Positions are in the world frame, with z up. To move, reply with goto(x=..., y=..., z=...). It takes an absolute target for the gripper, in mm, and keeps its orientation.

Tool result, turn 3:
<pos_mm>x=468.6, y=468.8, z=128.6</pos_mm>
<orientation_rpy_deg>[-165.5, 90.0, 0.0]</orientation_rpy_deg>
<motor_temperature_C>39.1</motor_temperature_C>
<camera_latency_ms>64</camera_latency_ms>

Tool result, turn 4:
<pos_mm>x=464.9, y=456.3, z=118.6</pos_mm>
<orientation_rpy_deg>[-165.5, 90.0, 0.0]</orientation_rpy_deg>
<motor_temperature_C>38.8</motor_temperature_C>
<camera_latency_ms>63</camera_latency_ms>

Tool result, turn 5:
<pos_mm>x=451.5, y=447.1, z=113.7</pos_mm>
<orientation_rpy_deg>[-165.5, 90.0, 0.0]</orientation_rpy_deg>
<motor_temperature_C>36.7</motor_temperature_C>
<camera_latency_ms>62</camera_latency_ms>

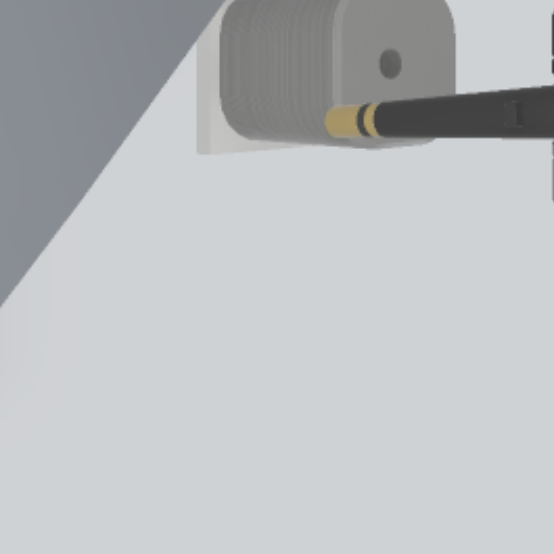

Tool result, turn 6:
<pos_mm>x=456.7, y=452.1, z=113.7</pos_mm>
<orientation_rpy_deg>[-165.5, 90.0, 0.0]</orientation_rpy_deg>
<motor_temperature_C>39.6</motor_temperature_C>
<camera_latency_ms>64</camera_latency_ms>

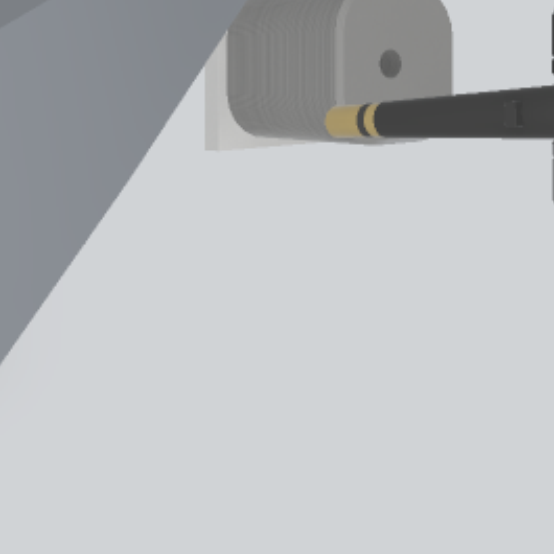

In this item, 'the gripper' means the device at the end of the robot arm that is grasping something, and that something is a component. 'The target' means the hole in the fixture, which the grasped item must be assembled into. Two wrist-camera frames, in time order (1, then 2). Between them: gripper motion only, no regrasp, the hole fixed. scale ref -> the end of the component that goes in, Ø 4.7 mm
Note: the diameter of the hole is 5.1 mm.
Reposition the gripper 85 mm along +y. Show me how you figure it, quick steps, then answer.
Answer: Now at x=456.7, y=452.1, z=113.7
Move by x=0.0, y=85.0, z=0.0
x: 456.7 + 0.0 = 456.7
y: 452.1 + 85.0 = 537.1
z: 113.7 + 0.0 = 113.7
So: goto(x=456.7, y=537.1, z=113.7)
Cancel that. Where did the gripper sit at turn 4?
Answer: x=464.9, y=456.3, z=118.6
